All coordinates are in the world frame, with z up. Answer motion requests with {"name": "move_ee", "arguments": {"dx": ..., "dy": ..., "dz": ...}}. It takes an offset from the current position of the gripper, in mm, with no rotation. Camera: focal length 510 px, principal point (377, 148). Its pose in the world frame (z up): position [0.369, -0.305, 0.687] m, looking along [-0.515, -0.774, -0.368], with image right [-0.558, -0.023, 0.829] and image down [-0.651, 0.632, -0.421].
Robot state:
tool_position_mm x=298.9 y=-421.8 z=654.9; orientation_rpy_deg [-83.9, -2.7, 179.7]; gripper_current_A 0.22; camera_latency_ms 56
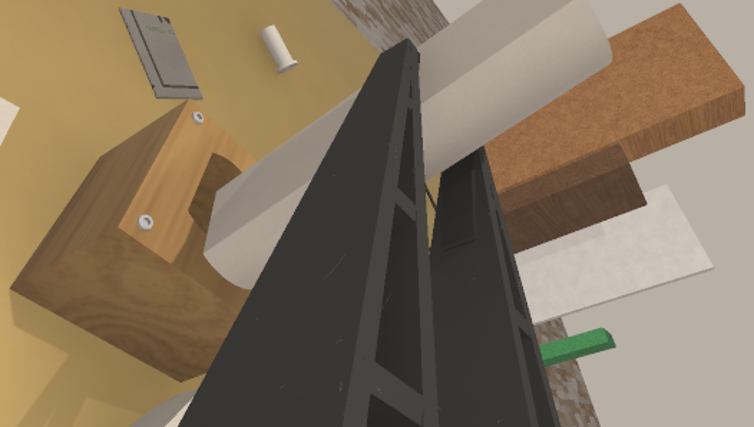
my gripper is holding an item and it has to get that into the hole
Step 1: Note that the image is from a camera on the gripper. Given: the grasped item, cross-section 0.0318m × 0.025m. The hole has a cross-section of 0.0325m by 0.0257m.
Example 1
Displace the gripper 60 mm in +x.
{"name": "move_ee", "arguments": {"dx": 60.0, "dy": 0.0, "dz": 0.0}}

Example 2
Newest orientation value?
[-83.9, -2.7, 179.7]

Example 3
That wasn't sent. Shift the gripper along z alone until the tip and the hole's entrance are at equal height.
{"name": "move_ee", "arguments": {"dx": 0.0, "dy": 0.0, "dz": -11.2}}
